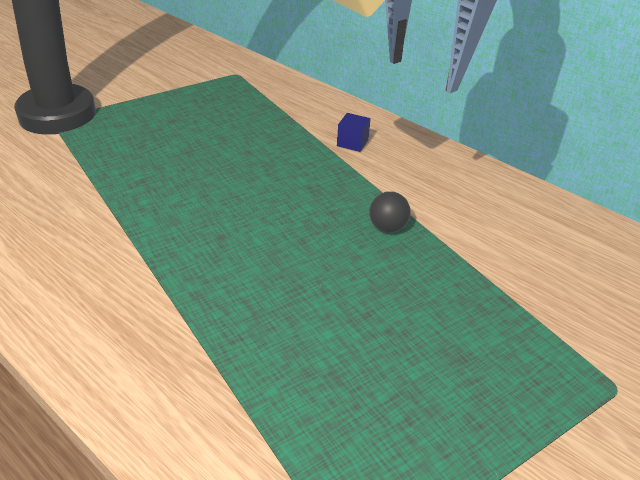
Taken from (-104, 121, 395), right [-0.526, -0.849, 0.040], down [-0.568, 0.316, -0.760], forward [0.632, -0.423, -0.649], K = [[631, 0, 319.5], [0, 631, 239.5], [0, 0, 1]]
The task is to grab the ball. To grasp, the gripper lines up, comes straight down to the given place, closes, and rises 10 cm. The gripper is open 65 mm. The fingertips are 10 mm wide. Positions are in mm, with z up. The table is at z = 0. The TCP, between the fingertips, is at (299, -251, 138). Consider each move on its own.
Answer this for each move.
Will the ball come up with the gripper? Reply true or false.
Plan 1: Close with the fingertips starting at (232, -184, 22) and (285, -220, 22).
true
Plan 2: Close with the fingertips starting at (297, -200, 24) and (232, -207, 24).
true
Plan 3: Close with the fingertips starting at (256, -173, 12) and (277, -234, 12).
true
